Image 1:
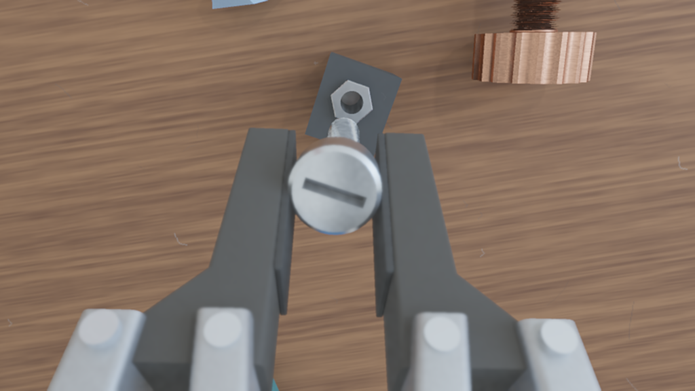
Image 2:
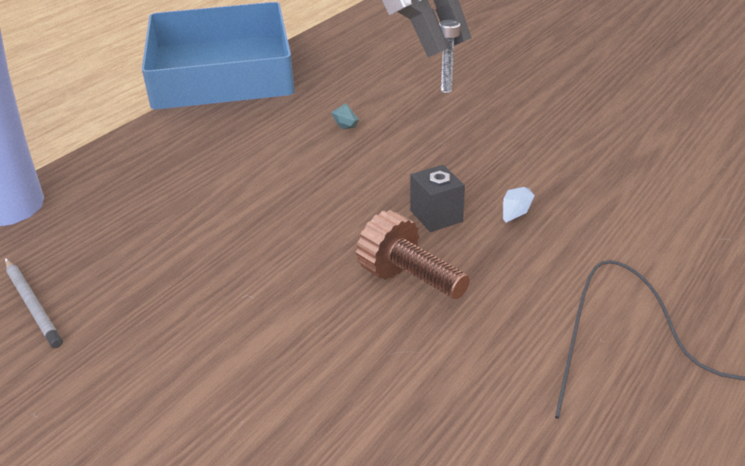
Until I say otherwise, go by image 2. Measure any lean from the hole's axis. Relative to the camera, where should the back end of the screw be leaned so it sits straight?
Toward the camera
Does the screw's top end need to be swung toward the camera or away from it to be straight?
The top end needs to be swung toward the camera.
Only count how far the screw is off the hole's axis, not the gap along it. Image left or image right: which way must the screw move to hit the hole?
Image left
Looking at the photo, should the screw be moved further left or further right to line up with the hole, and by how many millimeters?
Further left, 3 mm
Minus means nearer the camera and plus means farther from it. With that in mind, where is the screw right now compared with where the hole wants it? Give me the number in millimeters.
+2 mm
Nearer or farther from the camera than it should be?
farther
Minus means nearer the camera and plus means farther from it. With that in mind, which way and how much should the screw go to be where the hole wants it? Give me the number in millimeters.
-2 mm
